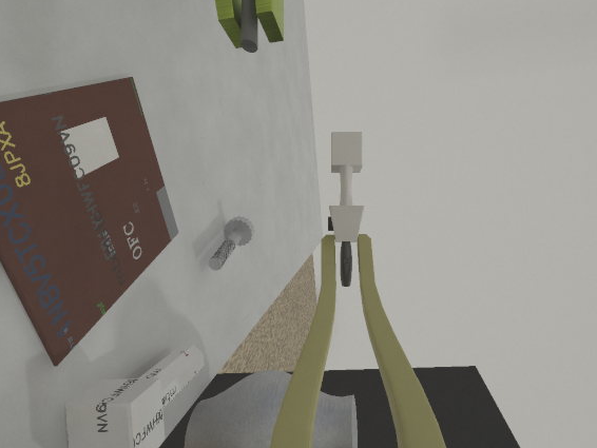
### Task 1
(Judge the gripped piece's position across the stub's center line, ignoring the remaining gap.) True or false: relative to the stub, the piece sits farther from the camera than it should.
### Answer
True
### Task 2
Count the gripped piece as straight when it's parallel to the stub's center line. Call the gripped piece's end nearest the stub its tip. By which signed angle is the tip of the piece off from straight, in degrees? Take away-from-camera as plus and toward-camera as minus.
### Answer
-3°
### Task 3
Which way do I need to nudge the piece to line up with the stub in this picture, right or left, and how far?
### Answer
Left, 31.8 mm
